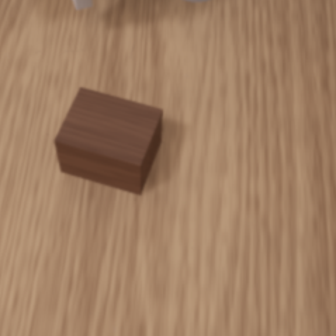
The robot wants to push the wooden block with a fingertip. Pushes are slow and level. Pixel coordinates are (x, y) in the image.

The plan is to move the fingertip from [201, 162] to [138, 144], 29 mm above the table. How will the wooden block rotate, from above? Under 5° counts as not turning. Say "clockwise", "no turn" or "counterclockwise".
no turn
